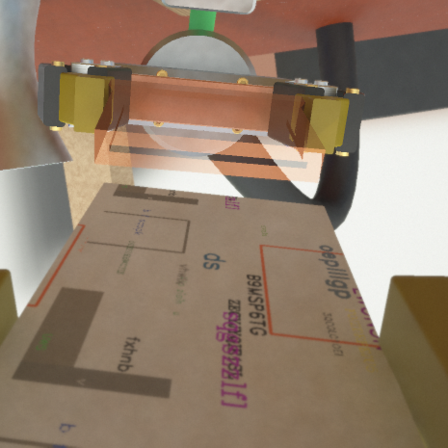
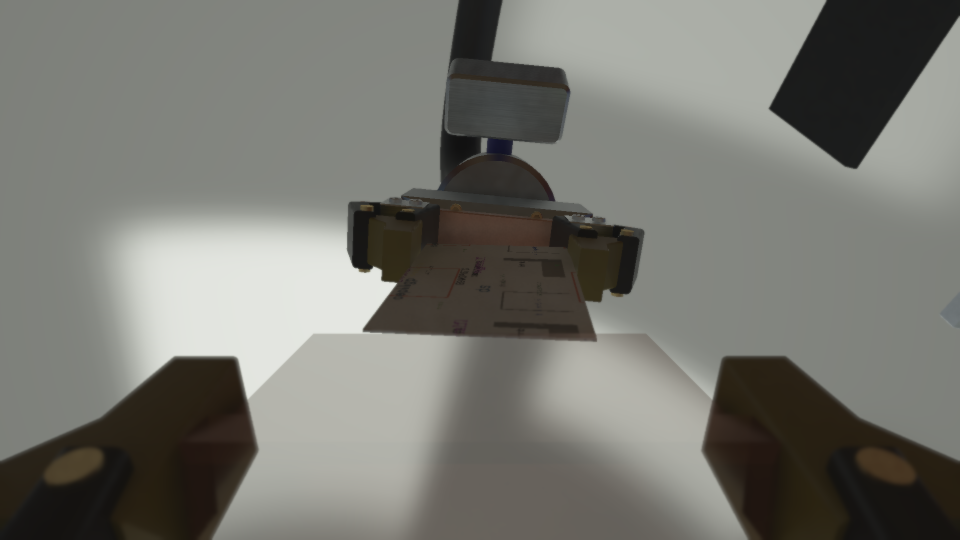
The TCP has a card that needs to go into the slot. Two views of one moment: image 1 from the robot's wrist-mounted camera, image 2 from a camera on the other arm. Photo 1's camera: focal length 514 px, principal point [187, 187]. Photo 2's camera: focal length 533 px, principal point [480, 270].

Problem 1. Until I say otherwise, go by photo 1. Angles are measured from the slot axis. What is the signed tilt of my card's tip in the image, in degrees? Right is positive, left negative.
4°
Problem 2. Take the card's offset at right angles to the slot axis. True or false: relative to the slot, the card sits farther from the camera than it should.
True
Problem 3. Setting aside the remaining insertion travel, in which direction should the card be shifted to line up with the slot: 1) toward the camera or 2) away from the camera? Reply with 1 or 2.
1
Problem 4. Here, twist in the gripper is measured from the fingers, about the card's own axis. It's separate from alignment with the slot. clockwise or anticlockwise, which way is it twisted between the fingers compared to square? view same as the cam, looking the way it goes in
clockwise
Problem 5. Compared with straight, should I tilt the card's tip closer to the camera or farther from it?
Closer to the camera.
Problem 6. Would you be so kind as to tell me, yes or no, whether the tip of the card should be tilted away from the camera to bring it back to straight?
No
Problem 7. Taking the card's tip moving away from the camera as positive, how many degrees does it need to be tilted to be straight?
-6°
